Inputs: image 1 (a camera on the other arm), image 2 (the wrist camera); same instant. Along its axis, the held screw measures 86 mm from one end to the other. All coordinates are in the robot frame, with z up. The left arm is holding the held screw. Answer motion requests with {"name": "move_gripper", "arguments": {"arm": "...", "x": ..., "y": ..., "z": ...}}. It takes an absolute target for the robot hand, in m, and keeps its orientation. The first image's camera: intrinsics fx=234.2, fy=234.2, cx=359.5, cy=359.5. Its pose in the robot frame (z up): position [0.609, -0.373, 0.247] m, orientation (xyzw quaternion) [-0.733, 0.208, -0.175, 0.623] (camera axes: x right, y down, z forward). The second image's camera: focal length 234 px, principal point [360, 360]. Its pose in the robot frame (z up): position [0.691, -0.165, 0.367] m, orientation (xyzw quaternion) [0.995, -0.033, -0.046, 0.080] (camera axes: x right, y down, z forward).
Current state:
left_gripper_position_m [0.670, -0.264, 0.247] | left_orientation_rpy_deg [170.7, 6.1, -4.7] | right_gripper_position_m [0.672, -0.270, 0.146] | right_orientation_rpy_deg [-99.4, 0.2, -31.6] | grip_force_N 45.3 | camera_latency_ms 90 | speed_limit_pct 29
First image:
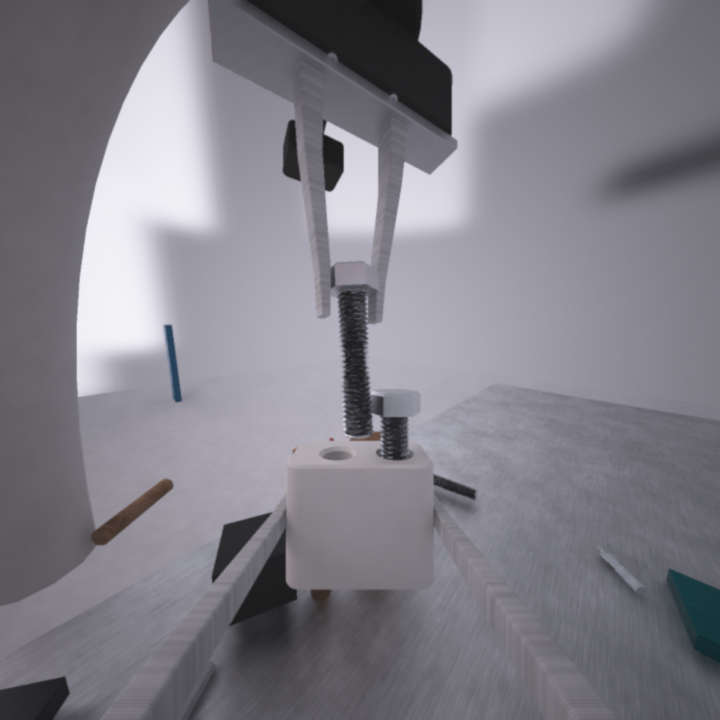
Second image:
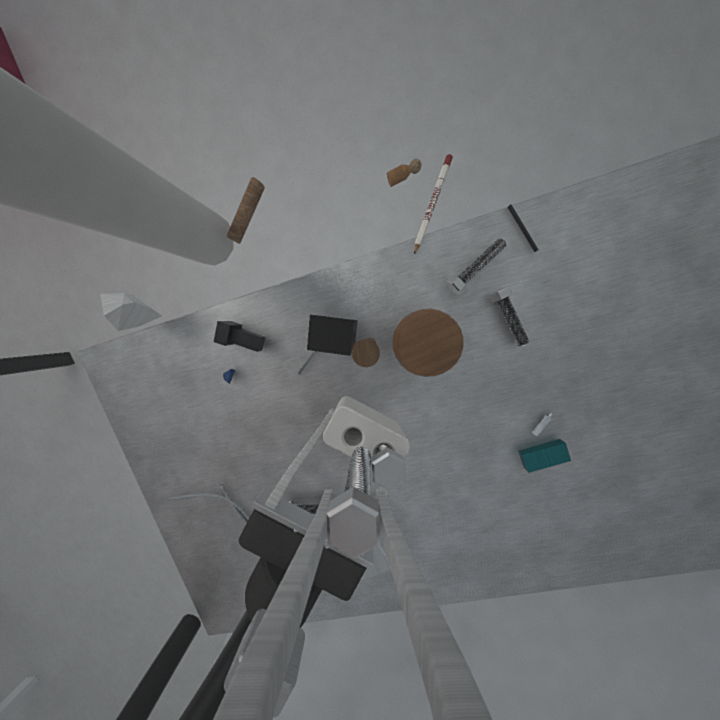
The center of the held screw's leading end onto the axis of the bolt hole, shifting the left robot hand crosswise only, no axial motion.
{"name": "move_gripper", "arguments": {"arm": "left", "x": 0.664, "y": -0.253, "z": 0.246}}
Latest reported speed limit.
29%
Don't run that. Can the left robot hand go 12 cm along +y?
{"name": "move_gripper", "arguments": {"arm": "left", "x": 0.670, "y": -0.144, "z": 0.247}}
